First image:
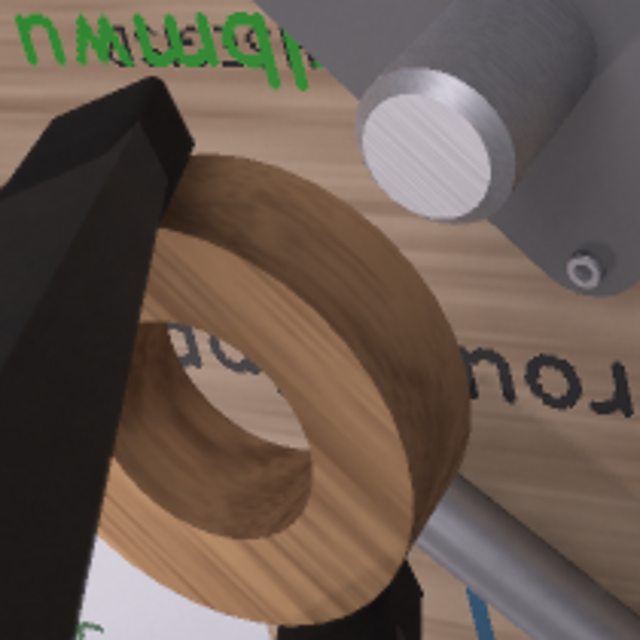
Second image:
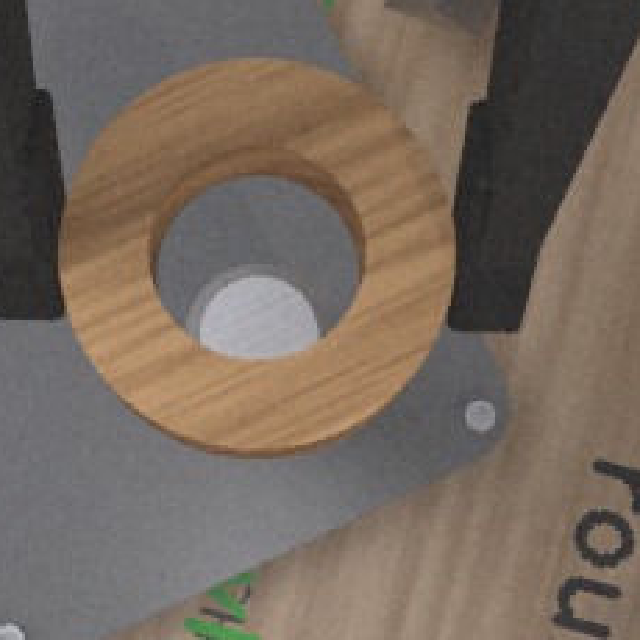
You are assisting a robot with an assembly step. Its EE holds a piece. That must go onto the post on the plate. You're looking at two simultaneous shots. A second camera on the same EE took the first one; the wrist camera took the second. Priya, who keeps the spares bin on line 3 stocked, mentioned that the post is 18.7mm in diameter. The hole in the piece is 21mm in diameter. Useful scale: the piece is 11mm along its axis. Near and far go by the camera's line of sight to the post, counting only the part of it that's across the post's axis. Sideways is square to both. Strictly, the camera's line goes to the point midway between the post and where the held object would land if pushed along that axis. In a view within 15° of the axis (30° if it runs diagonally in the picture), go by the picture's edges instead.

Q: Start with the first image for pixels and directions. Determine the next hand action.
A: It's lined up and straight, so push it straight on.
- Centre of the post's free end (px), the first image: [425, 157]
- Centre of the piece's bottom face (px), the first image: [269, 348]
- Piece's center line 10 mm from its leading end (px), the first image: [207, 421]
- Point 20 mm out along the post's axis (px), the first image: [334, 263]
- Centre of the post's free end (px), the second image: [259, 334]
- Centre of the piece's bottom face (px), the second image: [257, 275]
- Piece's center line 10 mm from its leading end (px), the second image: [257, 254]
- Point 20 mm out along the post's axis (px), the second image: [258, 306]
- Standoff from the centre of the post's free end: 33 mm
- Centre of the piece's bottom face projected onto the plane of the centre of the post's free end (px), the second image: [259, 327]
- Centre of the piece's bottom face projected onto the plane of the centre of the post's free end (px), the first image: [432, 155]
